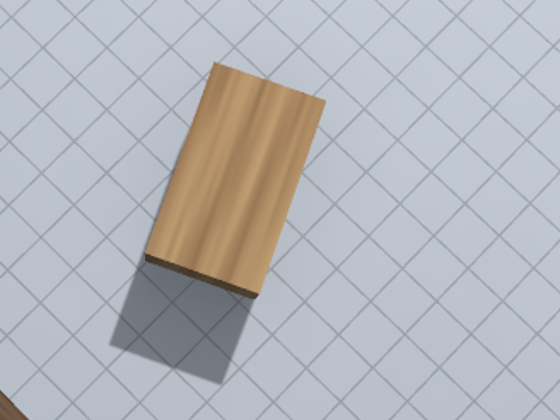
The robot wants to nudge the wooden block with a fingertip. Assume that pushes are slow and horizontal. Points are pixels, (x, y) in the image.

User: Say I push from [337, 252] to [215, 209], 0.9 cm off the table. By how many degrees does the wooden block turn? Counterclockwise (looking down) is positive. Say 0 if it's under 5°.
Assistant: -18
